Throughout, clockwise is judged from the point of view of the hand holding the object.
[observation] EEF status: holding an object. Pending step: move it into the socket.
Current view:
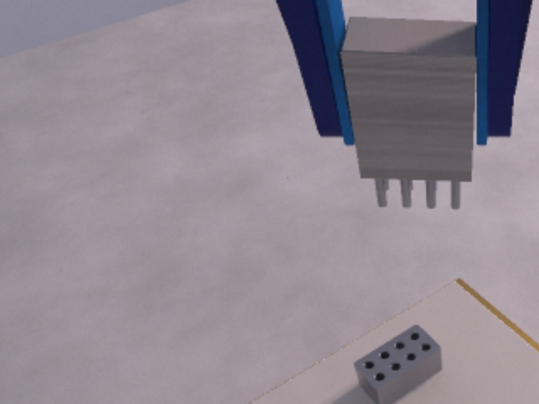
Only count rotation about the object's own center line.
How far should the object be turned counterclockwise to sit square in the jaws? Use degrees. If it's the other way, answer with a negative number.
0.1
